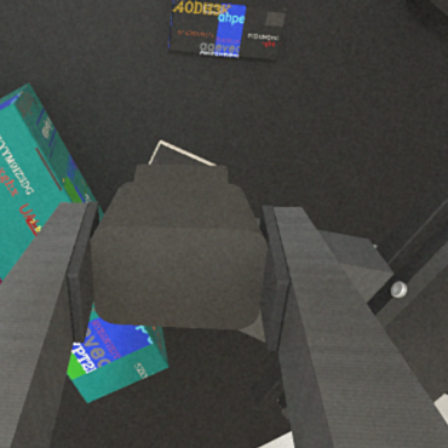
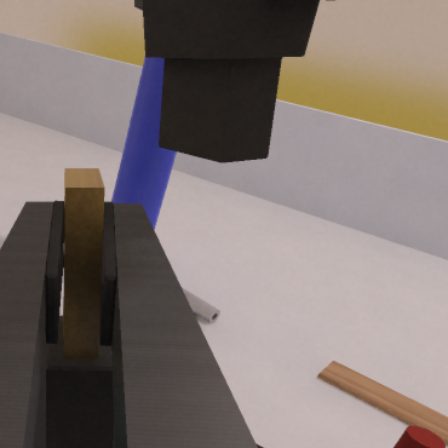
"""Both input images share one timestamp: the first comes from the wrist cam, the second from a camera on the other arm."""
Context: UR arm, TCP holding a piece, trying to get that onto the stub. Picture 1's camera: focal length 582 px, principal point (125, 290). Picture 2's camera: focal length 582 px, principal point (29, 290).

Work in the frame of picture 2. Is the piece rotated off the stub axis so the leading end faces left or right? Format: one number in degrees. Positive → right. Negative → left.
0

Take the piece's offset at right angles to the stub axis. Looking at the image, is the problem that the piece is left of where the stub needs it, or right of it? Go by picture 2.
It's right of it.

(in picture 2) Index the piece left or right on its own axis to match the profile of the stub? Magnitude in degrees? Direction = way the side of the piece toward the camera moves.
24° left

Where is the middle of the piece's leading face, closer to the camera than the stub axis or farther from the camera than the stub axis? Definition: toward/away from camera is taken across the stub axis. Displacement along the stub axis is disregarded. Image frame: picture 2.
Farther

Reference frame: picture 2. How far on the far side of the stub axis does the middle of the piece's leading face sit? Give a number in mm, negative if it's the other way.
+16

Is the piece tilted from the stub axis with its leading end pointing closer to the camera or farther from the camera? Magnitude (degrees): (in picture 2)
0°
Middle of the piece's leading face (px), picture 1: (180, 186)
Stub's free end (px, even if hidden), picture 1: (178, 277)
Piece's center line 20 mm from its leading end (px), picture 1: (178, 227)
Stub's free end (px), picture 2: (83, 177)
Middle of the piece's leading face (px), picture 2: (209, 152)
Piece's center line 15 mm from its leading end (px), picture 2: (217, 75)
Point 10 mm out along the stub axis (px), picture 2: (84, 123)
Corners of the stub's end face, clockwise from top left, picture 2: (64, 168), (98, 168), (104, 187), (65, 187)
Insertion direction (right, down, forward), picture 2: [0.01, 0.92, 0.39]
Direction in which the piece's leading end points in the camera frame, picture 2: [0.02, 0.92, 0.39]
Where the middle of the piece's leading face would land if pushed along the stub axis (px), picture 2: (208, 164)
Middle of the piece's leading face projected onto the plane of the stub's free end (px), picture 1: (180, 181)
